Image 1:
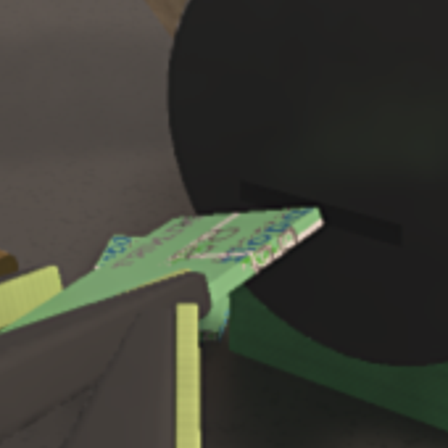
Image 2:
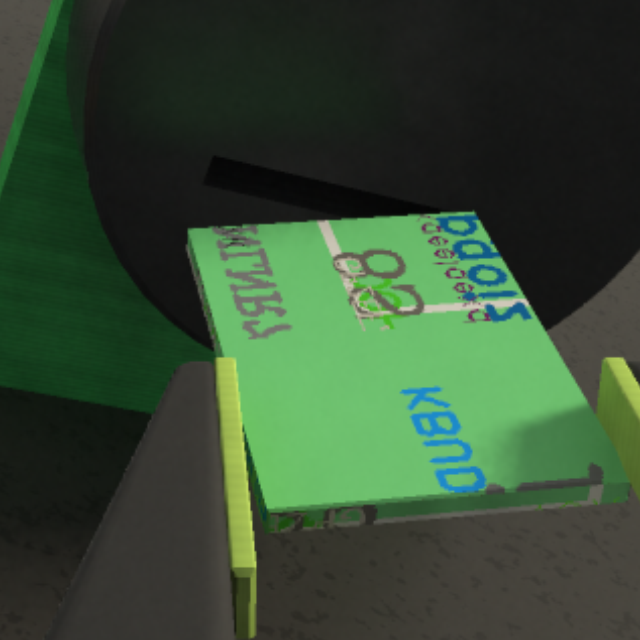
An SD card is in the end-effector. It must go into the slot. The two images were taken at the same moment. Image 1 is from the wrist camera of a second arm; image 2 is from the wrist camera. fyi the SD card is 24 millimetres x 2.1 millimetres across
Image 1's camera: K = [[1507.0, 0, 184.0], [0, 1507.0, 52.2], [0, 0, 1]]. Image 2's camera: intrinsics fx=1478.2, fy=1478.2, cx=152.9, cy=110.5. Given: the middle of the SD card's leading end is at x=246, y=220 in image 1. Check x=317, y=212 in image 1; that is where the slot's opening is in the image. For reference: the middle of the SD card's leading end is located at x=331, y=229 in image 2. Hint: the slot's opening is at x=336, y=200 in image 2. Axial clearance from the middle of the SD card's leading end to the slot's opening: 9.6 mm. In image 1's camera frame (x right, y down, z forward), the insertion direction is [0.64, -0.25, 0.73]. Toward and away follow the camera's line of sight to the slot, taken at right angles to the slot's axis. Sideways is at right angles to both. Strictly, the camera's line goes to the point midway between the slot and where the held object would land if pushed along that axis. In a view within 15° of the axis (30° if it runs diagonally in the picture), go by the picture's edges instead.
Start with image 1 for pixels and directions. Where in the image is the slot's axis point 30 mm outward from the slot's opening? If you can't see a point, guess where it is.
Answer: x=163, y=300

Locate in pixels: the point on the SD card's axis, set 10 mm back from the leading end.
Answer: x=195, y=255

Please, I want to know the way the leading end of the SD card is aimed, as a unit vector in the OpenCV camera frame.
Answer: [0.63, -0.33, 0.70]

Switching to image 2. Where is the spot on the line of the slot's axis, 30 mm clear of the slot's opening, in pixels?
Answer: x=454, y=393

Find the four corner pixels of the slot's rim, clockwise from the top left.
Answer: x=213, y=155, x=464, y=214, x=452, y=242, x=202, y=184

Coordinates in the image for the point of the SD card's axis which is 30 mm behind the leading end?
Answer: x=442, y=485

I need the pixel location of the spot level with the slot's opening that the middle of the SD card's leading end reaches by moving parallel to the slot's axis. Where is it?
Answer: x=301, y=177

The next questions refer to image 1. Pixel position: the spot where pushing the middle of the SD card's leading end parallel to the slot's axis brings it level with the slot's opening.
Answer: x=292, y=195

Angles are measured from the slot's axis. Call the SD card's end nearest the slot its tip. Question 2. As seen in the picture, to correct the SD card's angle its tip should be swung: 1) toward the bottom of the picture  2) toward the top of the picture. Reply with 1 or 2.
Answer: 1

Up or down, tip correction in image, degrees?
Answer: Down 4°

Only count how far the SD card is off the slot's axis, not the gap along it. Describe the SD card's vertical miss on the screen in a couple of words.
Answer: Too far up

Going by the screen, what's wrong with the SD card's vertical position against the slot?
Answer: It's high

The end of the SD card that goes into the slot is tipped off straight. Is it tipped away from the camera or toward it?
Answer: toward

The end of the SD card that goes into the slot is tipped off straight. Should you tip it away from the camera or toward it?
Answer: away

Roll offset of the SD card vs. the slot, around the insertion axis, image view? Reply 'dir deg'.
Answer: ccw 18

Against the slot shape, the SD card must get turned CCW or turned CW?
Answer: CW

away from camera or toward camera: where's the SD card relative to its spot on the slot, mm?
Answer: away from camera, 2 mm

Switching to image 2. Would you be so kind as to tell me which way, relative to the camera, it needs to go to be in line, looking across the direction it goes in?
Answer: Away from the camera

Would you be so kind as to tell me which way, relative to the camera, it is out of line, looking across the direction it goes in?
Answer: Toward the camera
